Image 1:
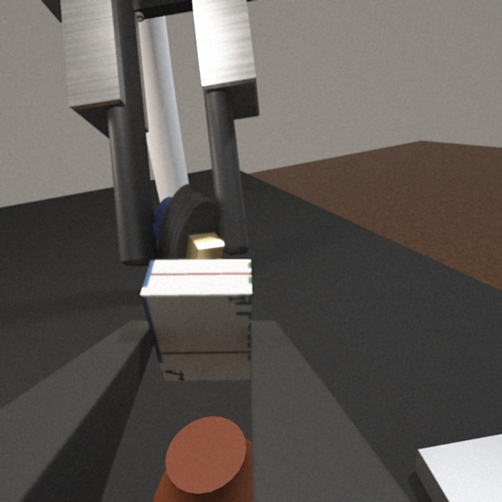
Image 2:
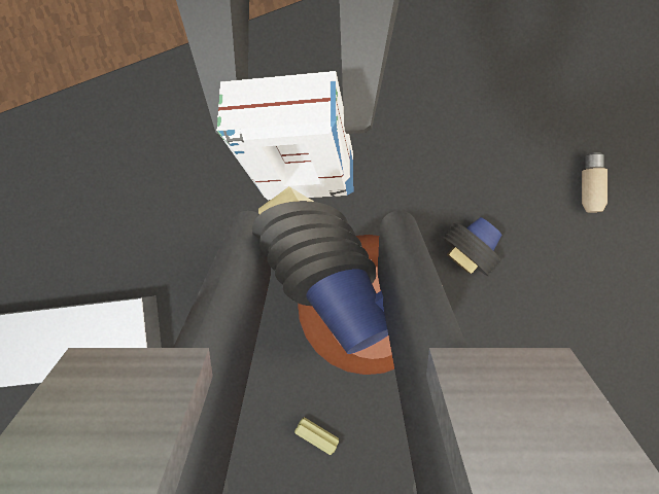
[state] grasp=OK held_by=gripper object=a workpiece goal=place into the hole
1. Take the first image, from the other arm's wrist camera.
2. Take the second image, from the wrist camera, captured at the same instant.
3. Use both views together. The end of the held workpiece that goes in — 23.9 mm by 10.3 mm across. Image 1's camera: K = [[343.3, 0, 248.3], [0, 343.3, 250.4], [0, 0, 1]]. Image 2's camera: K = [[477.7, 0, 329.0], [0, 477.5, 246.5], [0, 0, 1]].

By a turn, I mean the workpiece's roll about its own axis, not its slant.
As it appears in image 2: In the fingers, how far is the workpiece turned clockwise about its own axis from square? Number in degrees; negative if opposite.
-23
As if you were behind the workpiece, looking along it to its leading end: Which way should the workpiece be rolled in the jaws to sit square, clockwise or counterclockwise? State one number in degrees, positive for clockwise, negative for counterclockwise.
23
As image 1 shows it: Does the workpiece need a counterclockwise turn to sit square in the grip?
Yes
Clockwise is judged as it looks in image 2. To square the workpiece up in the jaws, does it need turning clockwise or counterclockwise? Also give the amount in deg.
Clockwise, 23 degrees
